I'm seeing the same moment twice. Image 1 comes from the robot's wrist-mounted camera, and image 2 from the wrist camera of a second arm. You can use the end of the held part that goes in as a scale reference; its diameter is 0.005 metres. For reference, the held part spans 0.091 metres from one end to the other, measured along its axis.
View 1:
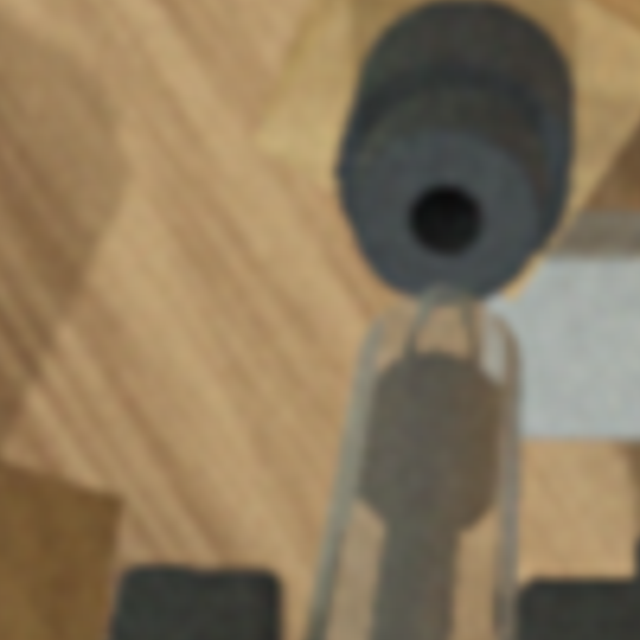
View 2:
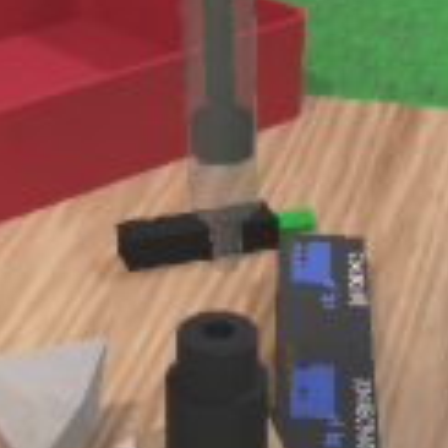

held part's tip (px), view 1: (446, 311)
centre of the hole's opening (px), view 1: (445, 220)
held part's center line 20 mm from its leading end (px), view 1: (434, 420)
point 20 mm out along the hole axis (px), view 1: (427, 327)
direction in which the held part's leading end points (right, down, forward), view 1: [0.02, -0.28, 0.96]
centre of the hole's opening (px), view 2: (217, 330)
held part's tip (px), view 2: (227, 267)
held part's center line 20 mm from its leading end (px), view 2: (222, 156)
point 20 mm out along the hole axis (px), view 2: (219, 223)
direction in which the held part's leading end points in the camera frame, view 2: [0.06, 0.83, 0.56]
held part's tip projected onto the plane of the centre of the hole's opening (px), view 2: (226, 323)
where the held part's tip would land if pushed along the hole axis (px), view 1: (455, 254)

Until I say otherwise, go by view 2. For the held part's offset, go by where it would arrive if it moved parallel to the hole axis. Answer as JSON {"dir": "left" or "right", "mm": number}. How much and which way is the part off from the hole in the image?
{"dir": "right", "mm": 1}

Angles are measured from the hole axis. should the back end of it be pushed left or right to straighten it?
right

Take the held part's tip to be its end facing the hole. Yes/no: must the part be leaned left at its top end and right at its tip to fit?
no

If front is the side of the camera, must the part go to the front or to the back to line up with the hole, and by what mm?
To the front, 2 mm.

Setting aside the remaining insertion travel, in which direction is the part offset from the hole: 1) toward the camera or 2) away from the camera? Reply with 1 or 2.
2

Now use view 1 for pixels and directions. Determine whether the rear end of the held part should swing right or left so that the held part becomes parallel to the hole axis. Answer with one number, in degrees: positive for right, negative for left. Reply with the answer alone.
-0.8
